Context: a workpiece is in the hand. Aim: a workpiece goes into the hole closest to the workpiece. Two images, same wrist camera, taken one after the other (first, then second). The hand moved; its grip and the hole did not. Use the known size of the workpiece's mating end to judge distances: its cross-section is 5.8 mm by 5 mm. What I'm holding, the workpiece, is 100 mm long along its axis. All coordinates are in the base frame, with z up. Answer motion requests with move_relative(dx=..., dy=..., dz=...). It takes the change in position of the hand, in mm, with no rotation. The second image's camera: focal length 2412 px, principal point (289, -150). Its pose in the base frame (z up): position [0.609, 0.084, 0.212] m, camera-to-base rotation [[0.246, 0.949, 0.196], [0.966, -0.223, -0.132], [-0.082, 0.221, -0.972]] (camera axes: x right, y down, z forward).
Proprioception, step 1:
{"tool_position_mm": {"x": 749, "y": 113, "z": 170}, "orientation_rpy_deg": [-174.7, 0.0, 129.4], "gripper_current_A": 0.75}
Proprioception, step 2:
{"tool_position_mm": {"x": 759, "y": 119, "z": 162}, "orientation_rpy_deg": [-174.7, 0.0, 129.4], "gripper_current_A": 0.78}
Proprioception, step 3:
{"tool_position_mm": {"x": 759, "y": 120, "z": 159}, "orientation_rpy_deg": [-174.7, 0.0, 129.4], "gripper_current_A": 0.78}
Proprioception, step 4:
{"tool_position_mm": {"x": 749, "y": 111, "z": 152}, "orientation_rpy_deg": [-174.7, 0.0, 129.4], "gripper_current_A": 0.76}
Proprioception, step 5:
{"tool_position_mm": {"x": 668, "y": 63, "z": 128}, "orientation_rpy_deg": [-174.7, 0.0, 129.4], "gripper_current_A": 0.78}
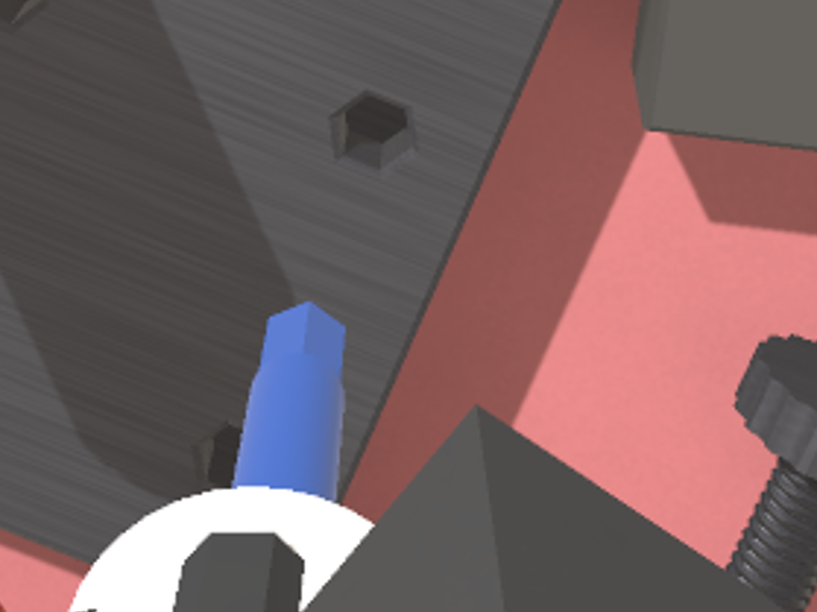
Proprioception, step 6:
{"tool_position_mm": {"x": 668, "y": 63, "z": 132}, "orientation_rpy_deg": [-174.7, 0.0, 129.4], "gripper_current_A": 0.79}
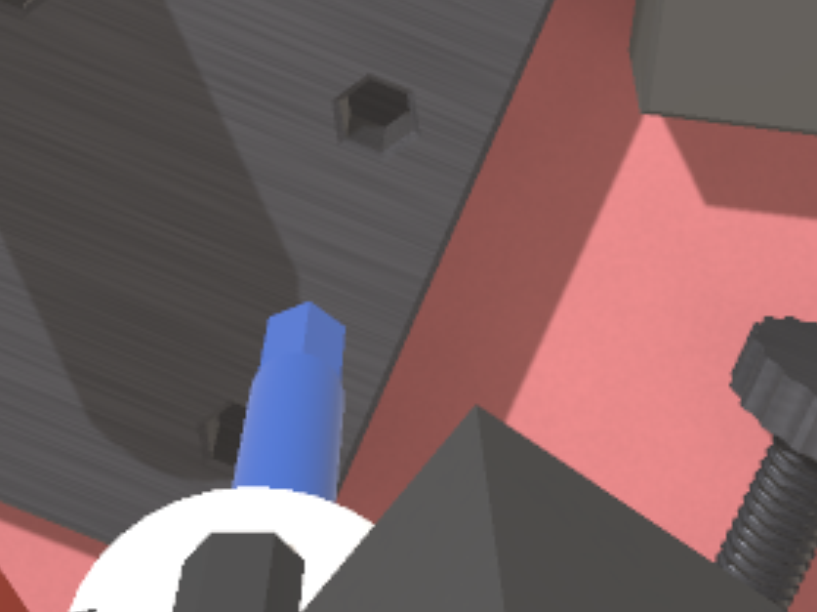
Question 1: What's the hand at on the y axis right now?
63 mm
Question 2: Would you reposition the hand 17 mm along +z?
move_relative(dx=0, dy=0, dz=17)
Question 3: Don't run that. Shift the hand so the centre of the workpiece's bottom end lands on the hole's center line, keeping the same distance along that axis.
move_relative(dx=0, dy=3, dz=0)
